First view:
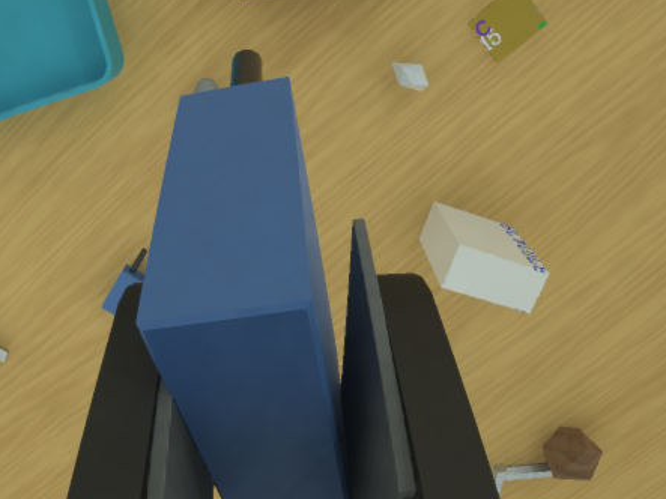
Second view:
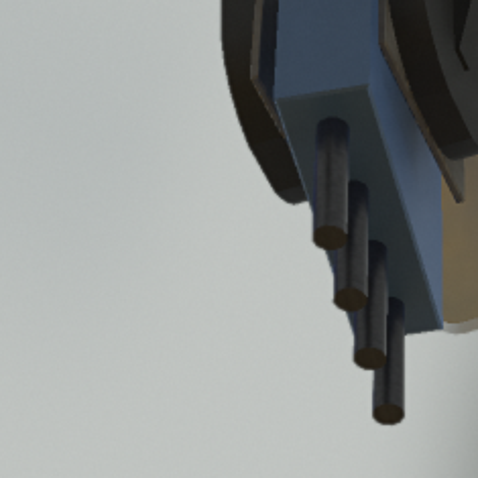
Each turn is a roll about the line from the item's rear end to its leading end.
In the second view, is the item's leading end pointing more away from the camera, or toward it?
Toward

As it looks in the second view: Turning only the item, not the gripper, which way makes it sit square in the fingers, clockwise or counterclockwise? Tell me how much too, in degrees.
Counterclockwise, 9 degrees
